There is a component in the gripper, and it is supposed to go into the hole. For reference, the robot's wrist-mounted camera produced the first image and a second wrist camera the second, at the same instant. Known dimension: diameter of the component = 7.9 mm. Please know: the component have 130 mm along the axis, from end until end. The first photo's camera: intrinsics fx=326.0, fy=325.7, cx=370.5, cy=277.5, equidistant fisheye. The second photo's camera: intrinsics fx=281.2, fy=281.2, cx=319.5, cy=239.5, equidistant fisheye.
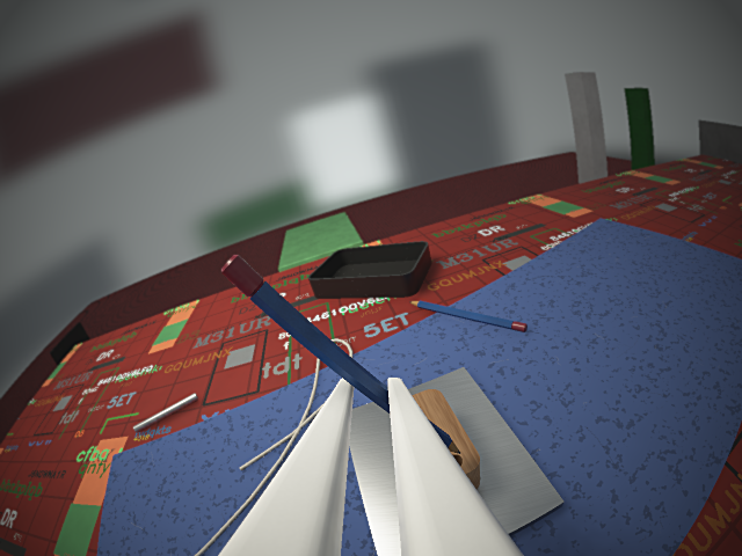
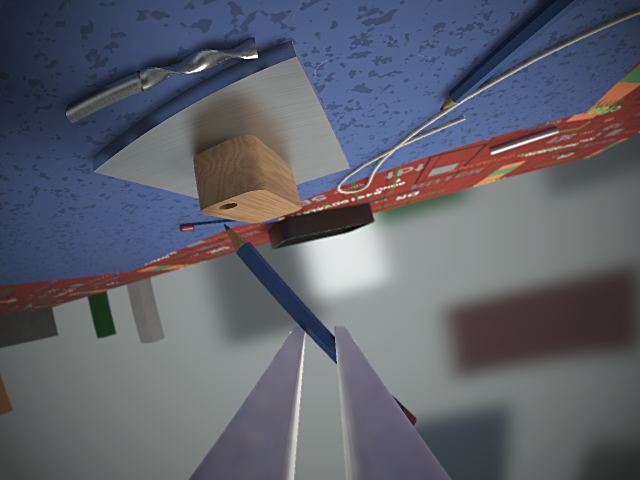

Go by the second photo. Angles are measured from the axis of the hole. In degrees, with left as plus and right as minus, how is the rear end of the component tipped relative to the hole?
-26°
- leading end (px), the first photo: (460, 453)
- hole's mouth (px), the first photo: (454, 461)
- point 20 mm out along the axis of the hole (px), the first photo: (451, 440)
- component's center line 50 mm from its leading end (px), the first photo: (394, 404)
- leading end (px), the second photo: (224, 224)
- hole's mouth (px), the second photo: (228, 206)
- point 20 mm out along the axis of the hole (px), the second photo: (237, 250)
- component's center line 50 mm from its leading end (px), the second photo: (298, 311)
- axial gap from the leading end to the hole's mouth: 7 mm
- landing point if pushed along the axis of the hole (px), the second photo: (221, 208)
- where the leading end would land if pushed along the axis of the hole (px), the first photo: (460, 460)
